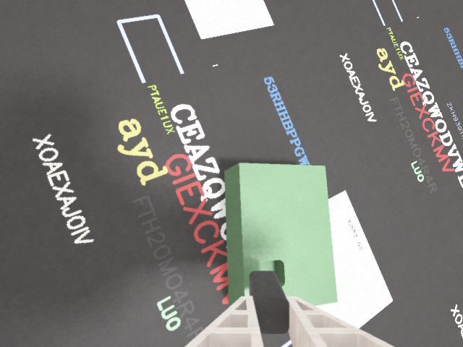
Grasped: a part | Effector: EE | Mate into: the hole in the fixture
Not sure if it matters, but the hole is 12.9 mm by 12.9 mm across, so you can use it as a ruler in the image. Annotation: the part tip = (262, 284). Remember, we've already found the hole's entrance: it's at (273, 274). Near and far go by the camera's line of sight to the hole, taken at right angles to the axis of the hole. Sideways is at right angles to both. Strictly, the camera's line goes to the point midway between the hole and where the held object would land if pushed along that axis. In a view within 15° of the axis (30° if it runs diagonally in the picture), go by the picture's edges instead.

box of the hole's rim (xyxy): [260, 259, 285, 289]
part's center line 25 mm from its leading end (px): (270, 312)
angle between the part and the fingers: 0°
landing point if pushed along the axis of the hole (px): (253, 280)
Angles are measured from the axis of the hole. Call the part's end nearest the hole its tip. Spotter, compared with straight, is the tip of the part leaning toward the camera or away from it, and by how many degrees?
Away from the camera, 15°
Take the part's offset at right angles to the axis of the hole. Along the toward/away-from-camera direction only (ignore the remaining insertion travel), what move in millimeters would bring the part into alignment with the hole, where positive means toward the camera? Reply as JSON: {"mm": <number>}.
{"mm": -8.9}
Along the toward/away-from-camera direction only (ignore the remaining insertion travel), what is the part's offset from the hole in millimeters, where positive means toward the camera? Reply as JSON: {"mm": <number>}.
{"mm": 8.9}
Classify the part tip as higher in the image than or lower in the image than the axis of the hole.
lower
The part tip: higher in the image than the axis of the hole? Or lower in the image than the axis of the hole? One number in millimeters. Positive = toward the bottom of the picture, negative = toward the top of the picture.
6.1
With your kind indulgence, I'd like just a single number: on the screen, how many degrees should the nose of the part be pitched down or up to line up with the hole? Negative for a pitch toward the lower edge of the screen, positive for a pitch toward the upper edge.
-16°
